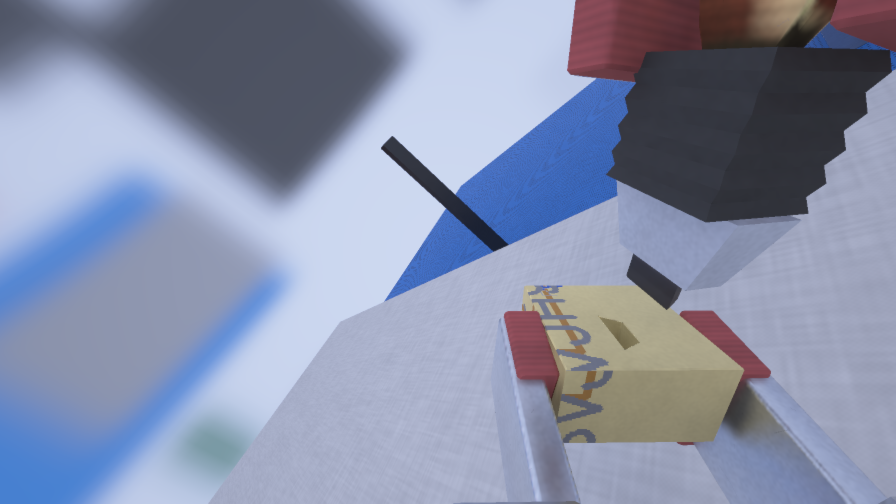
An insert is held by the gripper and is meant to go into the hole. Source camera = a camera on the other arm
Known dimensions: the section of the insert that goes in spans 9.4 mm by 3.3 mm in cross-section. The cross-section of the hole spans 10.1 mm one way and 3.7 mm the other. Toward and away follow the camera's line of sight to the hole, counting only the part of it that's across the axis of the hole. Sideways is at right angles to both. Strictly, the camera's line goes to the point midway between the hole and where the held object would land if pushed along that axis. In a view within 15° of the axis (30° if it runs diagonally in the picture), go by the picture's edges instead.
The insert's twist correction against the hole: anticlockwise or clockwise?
The twist correction is clockwise.

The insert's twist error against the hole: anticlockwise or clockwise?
The twist error is anticlockwise.

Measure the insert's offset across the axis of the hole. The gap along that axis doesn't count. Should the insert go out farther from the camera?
Yes

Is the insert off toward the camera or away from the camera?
toward the camera

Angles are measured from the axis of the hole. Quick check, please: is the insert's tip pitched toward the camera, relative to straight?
No

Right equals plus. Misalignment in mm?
3 mm

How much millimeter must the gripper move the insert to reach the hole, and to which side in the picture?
3 mm to the left

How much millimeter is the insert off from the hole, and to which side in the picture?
3 mm to the right

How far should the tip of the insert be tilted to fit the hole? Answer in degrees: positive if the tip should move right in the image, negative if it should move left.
+4°

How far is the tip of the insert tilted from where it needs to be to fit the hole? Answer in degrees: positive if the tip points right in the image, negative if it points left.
-4°

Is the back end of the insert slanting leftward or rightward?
It slants rightward.
